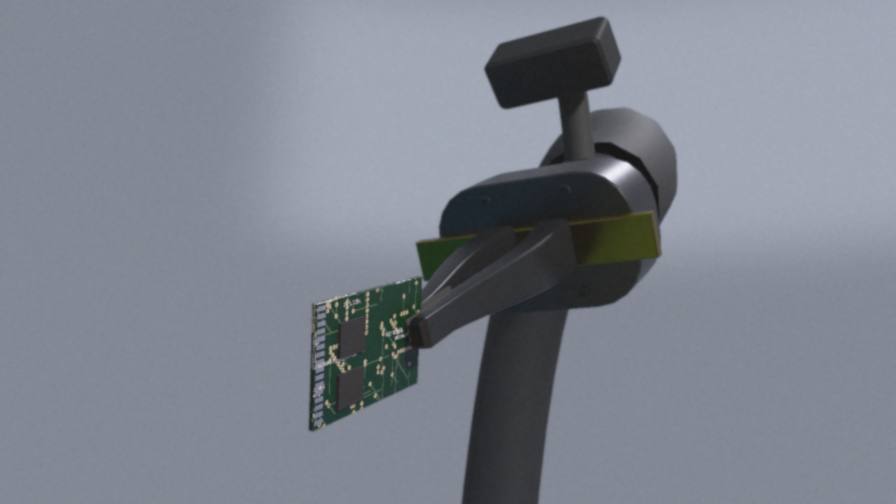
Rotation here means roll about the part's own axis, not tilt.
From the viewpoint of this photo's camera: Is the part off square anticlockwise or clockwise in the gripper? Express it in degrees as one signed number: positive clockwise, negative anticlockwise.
12
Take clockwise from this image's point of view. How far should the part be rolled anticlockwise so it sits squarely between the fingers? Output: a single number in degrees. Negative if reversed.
12
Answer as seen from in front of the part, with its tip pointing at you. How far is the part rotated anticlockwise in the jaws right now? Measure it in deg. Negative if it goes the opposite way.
-12
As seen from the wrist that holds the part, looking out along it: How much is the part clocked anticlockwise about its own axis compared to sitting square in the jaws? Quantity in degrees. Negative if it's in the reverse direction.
12
